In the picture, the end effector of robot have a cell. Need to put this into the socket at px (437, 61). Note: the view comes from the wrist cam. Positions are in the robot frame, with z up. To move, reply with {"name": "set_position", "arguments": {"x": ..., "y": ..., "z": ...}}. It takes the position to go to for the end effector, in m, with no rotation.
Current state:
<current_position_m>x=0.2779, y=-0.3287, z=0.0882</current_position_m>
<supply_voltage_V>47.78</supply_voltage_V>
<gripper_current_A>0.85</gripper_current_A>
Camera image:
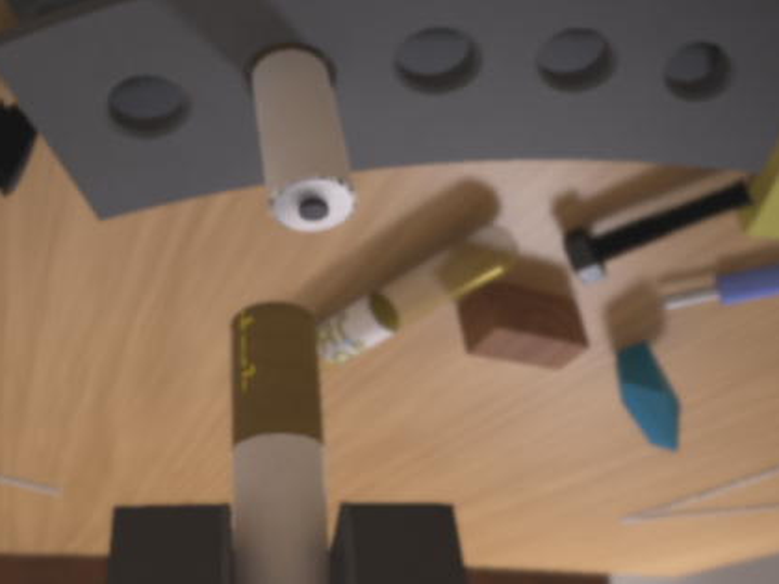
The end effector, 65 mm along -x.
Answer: {"name": "set_position", "arguments": {"x": 0.2129, "y": -0.3287, "z": 0.0882}}
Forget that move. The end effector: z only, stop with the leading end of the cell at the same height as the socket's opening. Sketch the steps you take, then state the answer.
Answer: Now at x=0.2779, y=-0.3287, z=0.0882
Move by x=0.0000, y=0.0000, z=-0.0377
x: 0.2779 + 0.0000 = 0.2779
y: -0.3287 + 0.0000 = -0.3287
z: 0.0882 - 0.0377 = 0.0505
Answer: {"name": "set_position", "arguments": {"x": 0.2779, "y": -0.3287, "z": 0.0505}}
